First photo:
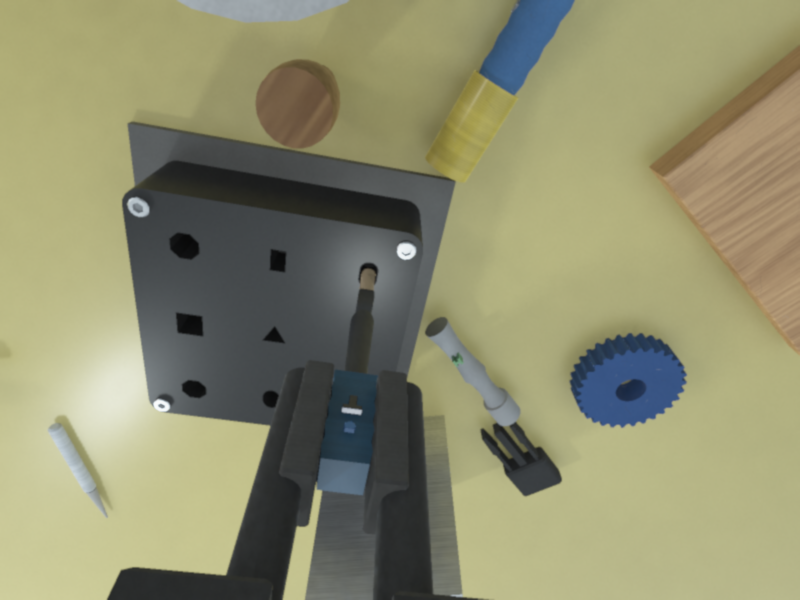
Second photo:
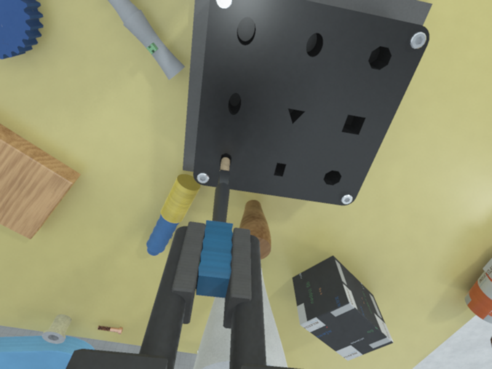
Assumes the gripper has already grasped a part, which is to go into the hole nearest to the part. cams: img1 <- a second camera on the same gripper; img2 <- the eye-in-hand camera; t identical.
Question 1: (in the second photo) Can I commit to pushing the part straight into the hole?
Yes. It's lined up and straight, so slide it straight in.
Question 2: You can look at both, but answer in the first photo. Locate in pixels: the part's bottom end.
(367, 278)
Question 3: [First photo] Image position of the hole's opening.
(368, 275)
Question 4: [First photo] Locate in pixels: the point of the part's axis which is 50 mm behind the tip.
(354, 384)
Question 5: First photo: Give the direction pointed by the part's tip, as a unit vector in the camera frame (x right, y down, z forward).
[0.01, -0.53, 0.85]
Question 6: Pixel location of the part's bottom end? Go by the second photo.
(225, 163)
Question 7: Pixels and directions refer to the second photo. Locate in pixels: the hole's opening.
(225, 161)
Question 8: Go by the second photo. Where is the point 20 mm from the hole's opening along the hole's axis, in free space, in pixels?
(223, 182)
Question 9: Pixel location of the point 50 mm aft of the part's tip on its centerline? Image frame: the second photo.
(218, 229)
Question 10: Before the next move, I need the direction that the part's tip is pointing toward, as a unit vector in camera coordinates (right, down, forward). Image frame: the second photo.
[-0.01, -0.55, 0.84]
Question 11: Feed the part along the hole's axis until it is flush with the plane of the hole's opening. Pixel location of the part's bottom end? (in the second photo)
(225, 161)
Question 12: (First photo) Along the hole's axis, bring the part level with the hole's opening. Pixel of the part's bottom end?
(368, 274)
